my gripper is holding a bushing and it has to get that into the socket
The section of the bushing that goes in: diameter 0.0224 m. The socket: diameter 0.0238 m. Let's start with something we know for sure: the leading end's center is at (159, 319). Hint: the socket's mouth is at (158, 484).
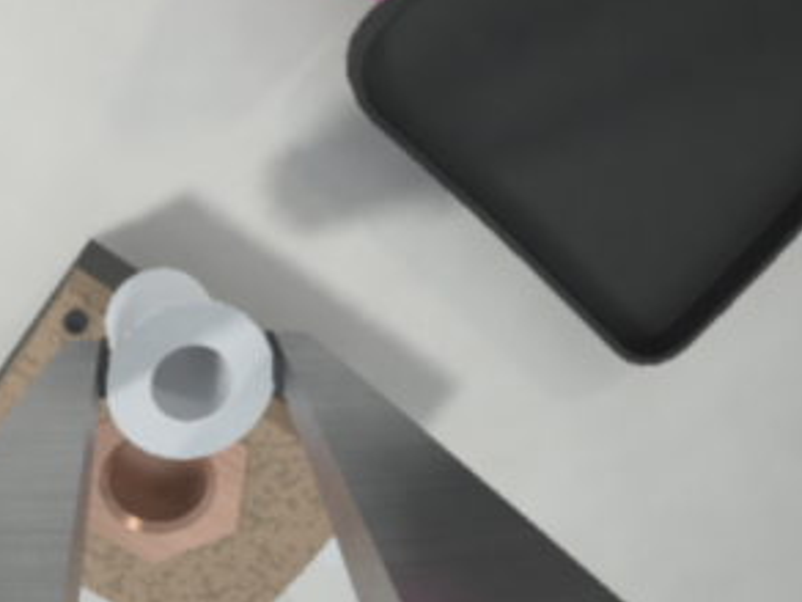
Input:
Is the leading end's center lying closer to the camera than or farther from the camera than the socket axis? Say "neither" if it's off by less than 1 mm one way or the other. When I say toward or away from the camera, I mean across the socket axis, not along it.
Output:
closer
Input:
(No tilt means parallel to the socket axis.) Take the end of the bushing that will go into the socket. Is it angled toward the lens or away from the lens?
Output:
Toward the lens
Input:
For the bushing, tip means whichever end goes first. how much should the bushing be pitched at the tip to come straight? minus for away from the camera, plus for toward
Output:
-4°
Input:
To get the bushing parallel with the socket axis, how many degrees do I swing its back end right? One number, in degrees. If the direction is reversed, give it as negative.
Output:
-11
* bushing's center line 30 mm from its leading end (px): (190, 380)
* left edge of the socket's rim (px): (107, 482)
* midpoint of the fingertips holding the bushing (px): (187, 349)
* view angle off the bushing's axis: 24 deg
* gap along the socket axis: 9 mm
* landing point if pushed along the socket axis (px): (159, 307)
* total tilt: 12 deg
